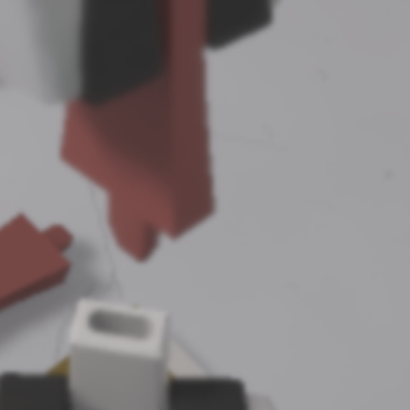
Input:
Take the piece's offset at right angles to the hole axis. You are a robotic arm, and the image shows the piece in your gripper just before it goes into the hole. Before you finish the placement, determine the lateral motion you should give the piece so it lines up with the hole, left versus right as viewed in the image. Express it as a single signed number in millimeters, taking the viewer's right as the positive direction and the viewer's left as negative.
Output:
-1.0 mm
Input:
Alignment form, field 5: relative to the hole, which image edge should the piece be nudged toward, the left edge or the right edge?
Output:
Left edge
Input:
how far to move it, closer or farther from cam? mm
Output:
farther, 0.9 mm
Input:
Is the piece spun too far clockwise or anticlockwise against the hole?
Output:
clockwise
